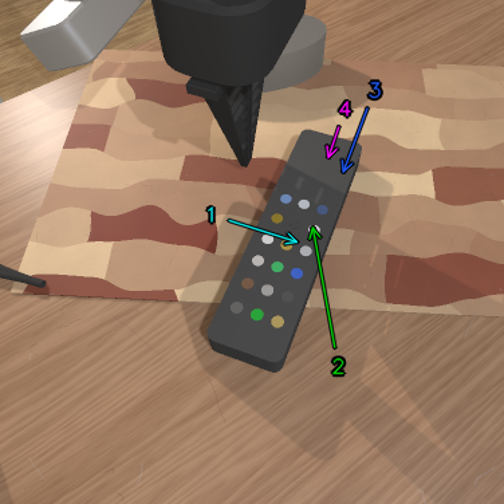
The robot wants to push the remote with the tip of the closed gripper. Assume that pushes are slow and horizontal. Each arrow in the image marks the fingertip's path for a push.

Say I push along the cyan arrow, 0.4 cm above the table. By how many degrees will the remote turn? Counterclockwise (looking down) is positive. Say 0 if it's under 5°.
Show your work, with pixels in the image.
The push goes from [228, 220] to [296, 241].
In the image, it goes mostly right.
The center of mass is at [292, 237].
The push's line passes through the center of mass.
Pushing right, through the center of mass, slides it with almost no turn.
Answer: 0
